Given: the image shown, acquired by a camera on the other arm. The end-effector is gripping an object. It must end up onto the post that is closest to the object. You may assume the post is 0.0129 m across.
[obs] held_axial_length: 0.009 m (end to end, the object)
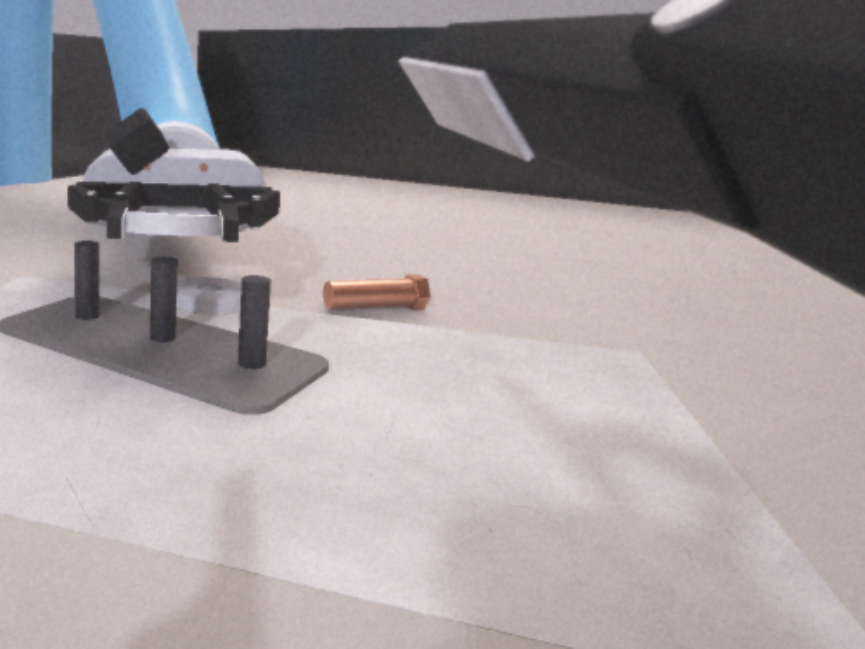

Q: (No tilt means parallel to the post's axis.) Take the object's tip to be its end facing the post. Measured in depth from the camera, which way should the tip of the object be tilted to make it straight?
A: Away from the camera
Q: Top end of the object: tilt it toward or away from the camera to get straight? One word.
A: toward
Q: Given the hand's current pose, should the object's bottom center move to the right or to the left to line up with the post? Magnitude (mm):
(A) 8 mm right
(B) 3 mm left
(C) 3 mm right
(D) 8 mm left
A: B
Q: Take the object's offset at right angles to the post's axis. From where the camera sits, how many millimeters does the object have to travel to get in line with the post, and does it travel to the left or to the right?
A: 3 mm, to the left
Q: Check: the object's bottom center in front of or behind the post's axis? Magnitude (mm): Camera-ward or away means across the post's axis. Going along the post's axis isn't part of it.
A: Hard to tell from this view: somewhere between 10 mm in front and 5 mm behind. I'd look again from closer, or from another side.
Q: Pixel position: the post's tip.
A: (164, 259)
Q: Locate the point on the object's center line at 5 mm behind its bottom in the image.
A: (172, 223)
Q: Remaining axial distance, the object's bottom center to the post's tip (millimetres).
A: 13 mm
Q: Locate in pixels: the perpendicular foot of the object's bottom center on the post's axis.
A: (165, 233)
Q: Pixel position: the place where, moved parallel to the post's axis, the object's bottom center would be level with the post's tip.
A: (171, 260)
